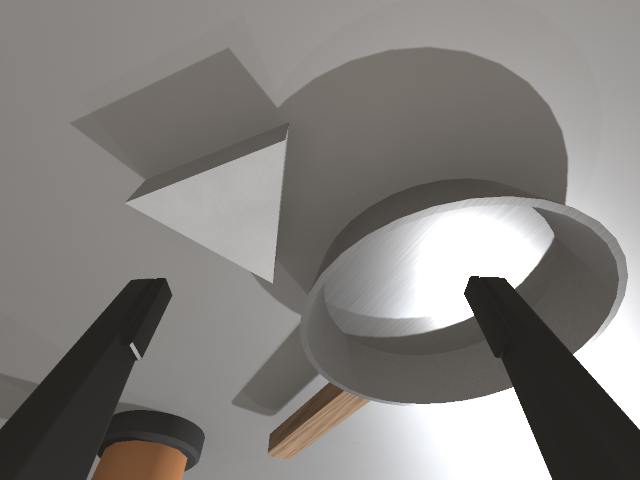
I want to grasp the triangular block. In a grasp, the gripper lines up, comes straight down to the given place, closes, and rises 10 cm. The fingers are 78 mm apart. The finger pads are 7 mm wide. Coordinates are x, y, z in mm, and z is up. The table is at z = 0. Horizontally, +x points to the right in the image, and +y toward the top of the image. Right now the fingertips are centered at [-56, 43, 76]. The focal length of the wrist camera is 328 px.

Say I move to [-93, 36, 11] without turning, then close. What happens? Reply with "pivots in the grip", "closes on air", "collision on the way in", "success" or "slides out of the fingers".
collision on the way in
